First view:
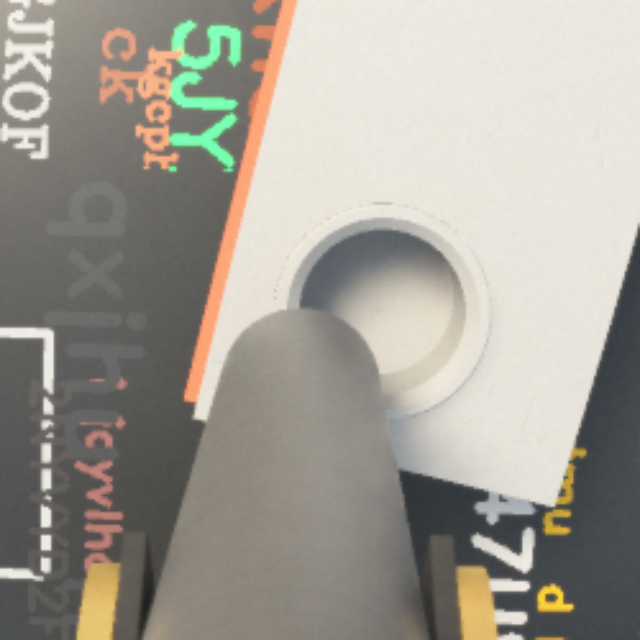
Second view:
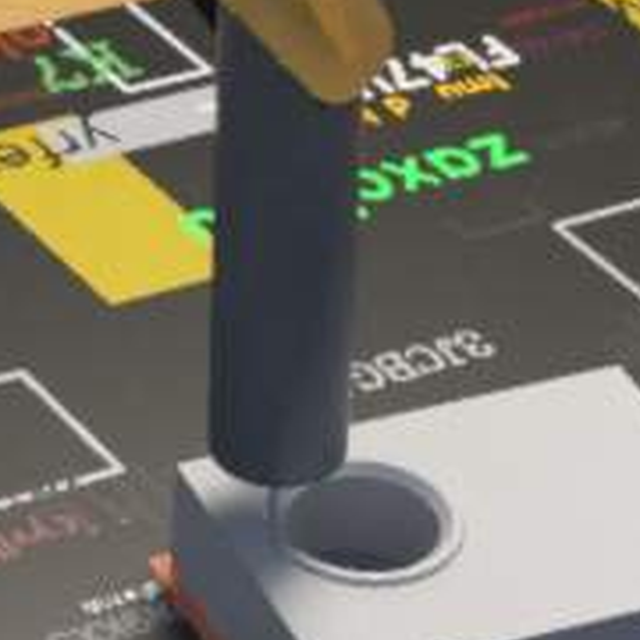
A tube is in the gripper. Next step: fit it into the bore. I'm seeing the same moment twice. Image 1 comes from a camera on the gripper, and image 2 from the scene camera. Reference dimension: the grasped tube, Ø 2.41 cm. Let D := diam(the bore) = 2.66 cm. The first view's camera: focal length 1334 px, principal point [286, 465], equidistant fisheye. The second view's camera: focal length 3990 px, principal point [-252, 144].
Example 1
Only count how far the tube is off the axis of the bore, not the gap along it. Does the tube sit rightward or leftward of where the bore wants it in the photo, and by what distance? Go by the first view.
Leftward, 13.1 mm
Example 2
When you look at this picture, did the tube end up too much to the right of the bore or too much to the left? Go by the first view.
left
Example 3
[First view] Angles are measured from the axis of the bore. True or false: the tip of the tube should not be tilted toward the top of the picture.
True
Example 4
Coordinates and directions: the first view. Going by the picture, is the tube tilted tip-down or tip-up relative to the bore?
tip-up
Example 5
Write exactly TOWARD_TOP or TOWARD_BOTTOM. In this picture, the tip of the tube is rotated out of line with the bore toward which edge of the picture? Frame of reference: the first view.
TOWARD_TOP
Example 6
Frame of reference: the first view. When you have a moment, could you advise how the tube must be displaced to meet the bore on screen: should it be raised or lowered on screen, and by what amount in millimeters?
Raised, 9.3 mm
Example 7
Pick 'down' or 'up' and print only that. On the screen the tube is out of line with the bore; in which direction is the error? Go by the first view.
down
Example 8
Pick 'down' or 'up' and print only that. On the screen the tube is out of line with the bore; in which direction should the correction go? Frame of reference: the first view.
up
